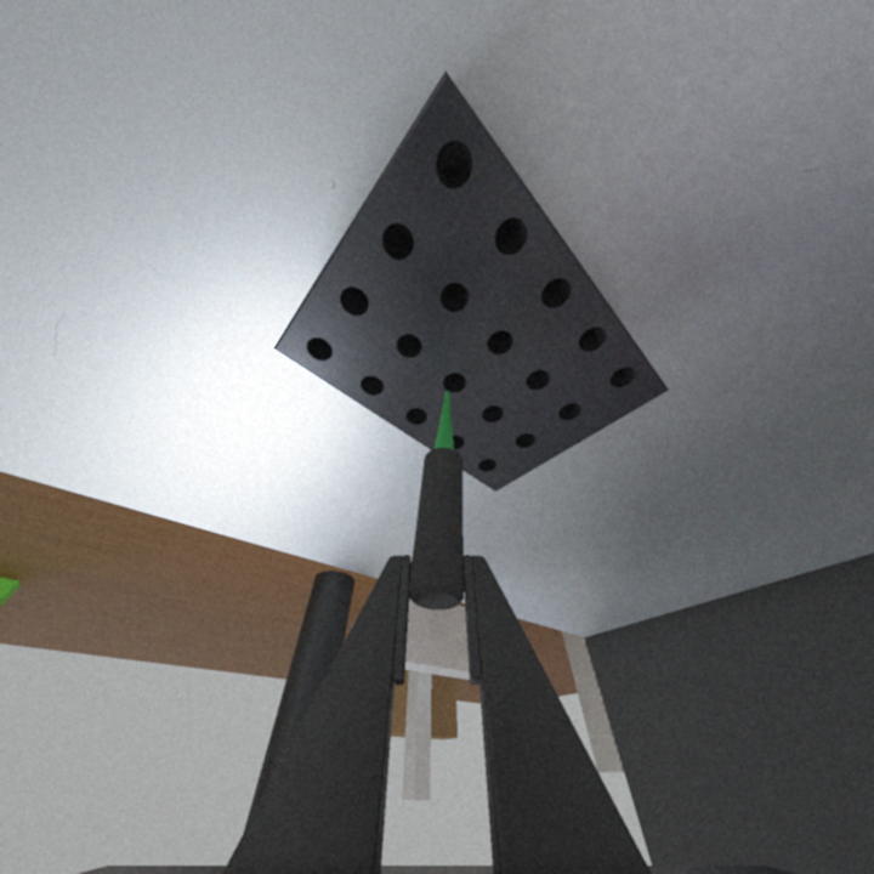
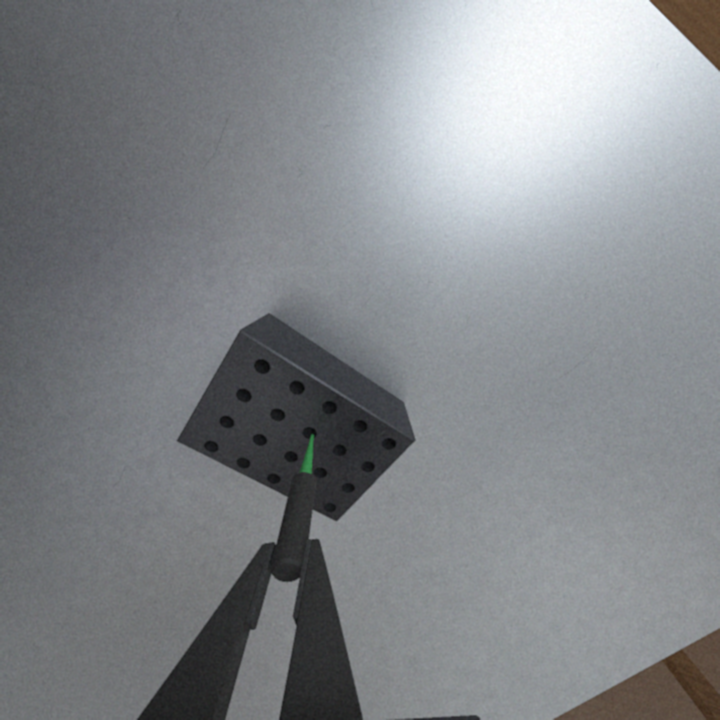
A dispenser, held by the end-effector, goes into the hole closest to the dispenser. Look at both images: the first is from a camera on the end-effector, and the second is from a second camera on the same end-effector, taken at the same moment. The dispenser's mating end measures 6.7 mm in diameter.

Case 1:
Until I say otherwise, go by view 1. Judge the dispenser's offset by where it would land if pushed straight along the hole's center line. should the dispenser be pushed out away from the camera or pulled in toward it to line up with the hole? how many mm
pulled in toward the camera, 1.0 mm

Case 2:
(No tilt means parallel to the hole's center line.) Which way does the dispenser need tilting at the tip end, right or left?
Left

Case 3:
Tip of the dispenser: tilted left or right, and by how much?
Right by 3.3°

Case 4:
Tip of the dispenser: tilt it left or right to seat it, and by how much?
Left by 3.3°

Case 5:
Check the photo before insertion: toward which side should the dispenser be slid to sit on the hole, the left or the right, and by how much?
The right, 3.0 mm

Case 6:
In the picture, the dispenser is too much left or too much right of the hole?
Too much left
